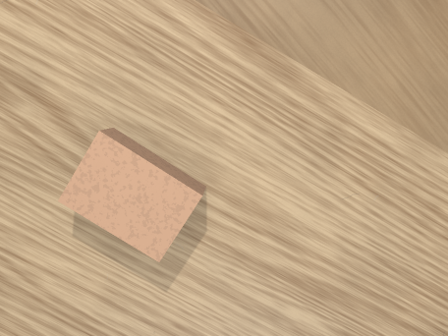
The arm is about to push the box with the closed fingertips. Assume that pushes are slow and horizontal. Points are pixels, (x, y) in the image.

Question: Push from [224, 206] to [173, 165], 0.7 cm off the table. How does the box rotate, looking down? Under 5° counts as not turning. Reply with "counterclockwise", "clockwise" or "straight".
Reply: counterclockwise
